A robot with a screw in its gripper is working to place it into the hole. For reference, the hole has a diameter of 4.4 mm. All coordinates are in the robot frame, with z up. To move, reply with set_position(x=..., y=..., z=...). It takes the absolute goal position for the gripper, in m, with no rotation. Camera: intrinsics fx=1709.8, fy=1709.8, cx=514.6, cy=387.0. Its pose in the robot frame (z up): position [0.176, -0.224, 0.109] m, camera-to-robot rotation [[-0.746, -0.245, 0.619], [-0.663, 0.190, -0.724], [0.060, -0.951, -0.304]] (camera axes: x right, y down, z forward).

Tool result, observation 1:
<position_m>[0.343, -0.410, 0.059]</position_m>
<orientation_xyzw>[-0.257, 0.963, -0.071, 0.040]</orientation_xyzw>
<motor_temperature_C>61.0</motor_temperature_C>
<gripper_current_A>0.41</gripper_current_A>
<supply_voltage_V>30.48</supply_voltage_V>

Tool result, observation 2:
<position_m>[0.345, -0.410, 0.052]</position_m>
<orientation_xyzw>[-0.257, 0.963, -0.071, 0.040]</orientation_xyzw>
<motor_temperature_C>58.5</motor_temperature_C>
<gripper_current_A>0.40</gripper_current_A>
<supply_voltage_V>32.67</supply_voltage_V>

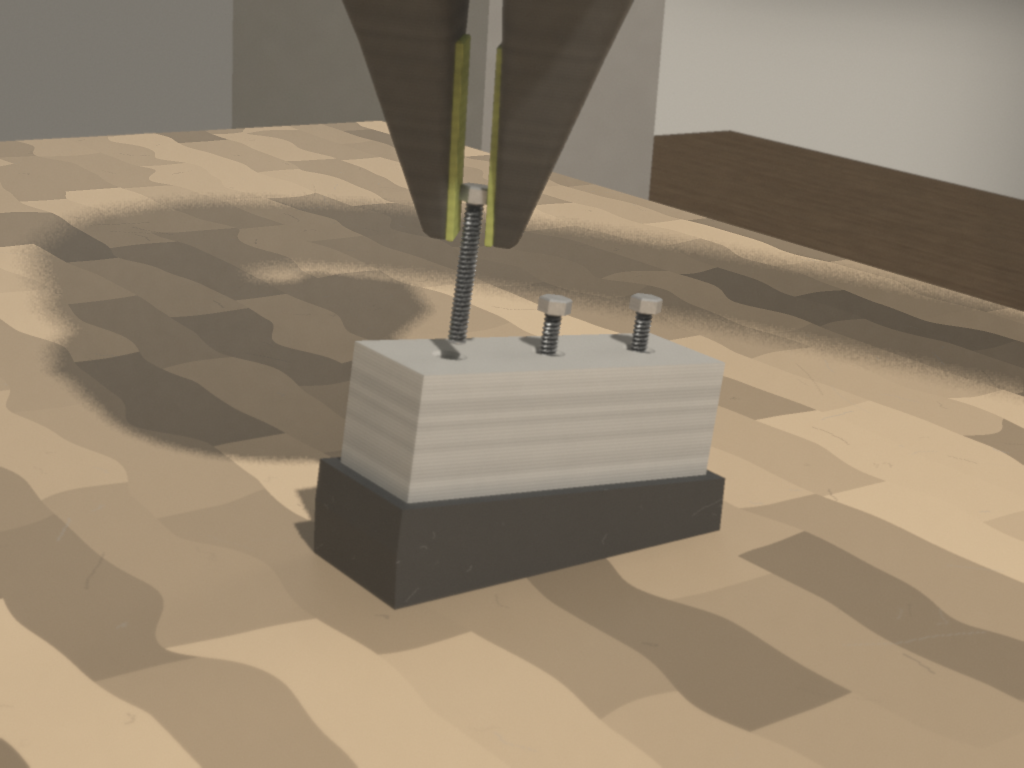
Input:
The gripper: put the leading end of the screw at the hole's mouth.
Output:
set_position(x=0.346, y=-0.409, z=0.050)
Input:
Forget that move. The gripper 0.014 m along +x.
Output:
set_position(x=0.359, y=-0.410, z=0.052)
